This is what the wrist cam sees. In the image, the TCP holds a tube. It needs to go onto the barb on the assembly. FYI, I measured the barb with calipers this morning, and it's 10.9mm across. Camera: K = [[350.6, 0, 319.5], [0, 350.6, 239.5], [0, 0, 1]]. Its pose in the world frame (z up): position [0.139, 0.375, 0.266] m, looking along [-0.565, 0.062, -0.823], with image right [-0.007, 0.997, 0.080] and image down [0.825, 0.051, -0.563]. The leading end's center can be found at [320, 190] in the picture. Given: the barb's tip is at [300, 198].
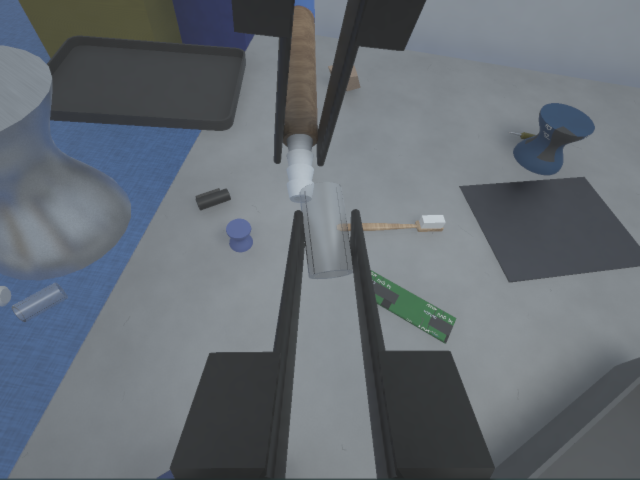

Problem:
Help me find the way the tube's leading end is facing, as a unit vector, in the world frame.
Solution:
[-0.94, -0.15, 0.31]
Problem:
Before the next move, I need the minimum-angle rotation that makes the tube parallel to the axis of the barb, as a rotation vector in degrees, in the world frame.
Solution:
[-2, 0, -5]
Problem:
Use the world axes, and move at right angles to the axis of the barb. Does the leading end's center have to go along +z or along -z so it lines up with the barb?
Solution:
-z
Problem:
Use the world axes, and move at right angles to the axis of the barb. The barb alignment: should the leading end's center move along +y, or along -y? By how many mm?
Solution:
6.6 mm -y
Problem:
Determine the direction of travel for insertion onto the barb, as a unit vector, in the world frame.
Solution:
[-0.95, -0.06, 0.31]
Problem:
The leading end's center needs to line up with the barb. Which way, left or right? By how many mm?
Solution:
7.4 mm left
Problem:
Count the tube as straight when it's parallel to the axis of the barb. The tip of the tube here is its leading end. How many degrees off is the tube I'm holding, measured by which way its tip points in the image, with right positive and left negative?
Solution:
-5°
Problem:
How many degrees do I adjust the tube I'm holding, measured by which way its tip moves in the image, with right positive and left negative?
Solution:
5°
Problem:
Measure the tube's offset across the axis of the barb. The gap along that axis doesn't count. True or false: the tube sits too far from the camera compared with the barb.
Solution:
False
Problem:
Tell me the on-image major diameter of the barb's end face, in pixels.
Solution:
22
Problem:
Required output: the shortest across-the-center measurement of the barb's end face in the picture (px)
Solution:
8
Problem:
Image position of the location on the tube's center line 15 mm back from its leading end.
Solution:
[325, 231]
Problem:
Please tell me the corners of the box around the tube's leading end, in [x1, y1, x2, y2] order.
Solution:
[299, 181, 341, 199]
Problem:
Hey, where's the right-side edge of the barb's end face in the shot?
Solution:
[311, 198]
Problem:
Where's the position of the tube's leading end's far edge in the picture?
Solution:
[320, 199]
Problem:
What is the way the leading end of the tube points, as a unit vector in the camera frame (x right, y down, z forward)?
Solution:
[-0.12, -0.96, 0.27]
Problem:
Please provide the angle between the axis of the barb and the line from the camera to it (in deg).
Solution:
67
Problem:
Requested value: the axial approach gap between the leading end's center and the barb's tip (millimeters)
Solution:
3.0
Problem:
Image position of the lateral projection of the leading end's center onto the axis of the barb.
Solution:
[300, 206]
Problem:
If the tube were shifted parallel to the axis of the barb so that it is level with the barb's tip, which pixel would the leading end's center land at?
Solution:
[320, 182]
